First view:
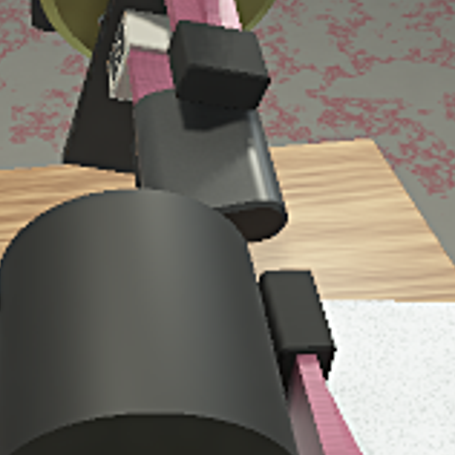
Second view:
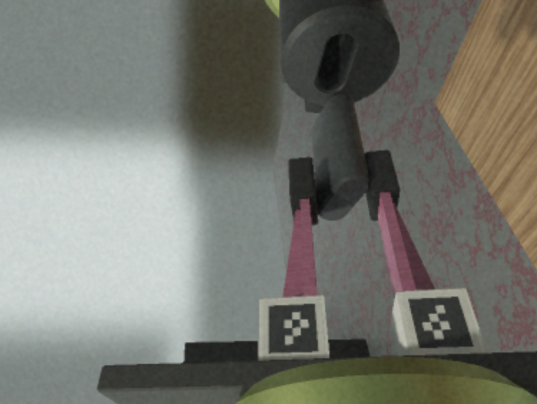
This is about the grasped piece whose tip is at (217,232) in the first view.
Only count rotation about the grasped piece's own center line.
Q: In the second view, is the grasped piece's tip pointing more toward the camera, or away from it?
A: Away

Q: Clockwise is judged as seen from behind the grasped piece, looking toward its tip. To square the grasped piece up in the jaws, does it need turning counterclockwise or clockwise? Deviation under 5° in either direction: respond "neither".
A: Counterclockwise

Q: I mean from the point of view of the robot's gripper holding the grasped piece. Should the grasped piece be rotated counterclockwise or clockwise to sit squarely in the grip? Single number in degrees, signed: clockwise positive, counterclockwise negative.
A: -27
